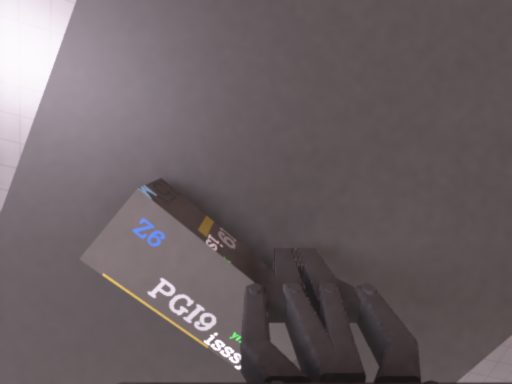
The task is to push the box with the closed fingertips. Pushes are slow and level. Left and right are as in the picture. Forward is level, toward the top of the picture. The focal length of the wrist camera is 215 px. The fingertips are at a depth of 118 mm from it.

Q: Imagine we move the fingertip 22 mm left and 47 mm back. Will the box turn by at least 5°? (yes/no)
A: yes

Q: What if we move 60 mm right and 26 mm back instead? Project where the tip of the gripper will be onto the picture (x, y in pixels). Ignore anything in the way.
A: (394, 295)

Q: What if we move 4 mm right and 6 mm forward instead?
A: (302, 246)
